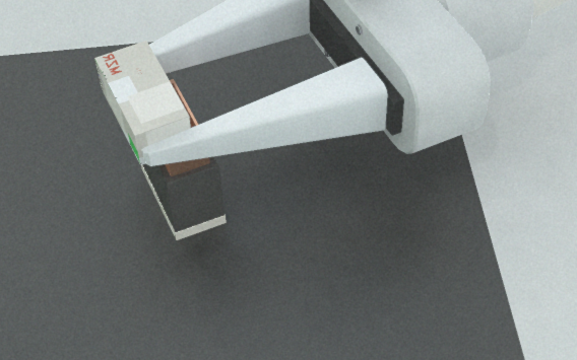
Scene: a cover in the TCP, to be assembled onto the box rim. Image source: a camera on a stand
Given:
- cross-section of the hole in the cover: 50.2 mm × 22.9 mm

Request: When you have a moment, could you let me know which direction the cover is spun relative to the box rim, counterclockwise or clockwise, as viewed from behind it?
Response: Counterclockwise
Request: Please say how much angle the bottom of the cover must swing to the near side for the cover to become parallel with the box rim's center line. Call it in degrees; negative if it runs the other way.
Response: 3
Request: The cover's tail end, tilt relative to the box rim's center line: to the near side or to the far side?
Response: near side
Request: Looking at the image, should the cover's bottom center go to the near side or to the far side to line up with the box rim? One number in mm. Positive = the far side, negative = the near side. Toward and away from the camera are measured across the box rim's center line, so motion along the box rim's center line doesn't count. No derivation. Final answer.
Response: 2.6
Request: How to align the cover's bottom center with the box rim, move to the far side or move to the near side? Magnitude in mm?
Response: 2.6 mm to the far side
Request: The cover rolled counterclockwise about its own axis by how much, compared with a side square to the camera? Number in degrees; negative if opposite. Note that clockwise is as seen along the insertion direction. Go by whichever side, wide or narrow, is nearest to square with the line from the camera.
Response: 14
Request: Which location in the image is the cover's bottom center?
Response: (146, 117)
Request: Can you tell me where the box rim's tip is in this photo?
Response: (170, 115)
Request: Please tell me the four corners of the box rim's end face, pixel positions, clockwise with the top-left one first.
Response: (134, 91), (173, 78), (207, 141), (167, 154)
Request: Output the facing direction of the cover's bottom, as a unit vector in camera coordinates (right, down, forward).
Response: [0.02, 0.53, 0.85]
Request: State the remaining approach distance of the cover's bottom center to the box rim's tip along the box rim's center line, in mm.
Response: 3.9 mm
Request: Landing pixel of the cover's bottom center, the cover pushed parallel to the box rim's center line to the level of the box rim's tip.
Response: (147, 123)
